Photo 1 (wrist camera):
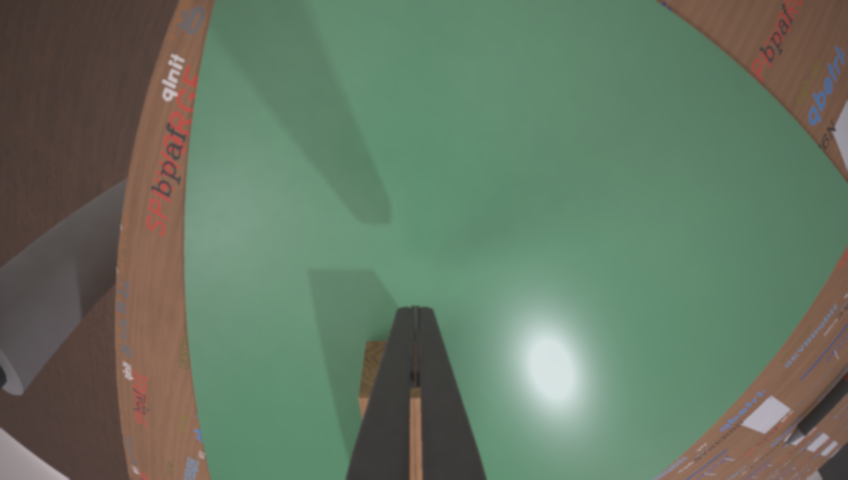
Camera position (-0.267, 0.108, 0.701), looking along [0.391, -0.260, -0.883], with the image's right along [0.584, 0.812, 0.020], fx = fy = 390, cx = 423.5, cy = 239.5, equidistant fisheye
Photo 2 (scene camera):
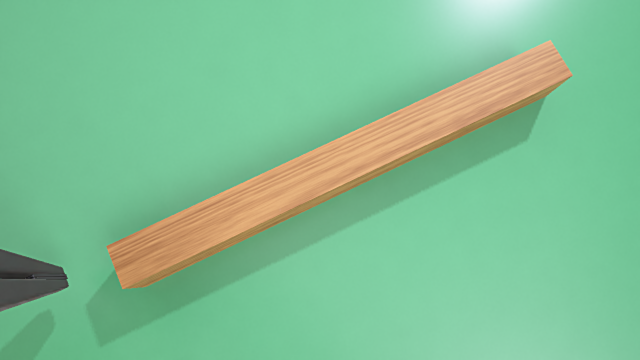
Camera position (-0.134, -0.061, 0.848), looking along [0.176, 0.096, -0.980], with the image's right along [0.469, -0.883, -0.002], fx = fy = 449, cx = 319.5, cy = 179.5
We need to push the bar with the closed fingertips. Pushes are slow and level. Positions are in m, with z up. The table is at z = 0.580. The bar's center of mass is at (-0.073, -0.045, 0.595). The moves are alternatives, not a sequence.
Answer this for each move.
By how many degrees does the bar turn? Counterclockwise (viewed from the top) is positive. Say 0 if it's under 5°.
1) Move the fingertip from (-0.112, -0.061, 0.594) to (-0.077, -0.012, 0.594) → -19
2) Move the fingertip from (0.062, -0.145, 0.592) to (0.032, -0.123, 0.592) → 0
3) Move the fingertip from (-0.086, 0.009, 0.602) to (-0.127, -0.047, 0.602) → 22
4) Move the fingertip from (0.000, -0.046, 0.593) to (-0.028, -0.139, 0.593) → -24
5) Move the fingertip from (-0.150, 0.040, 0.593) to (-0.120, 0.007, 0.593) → 0
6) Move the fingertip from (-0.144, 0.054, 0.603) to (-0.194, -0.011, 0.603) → 20
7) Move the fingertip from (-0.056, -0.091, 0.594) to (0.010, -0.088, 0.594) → 12
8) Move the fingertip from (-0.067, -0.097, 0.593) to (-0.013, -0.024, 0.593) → 30
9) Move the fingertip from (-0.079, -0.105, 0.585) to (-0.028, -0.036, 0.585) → 23
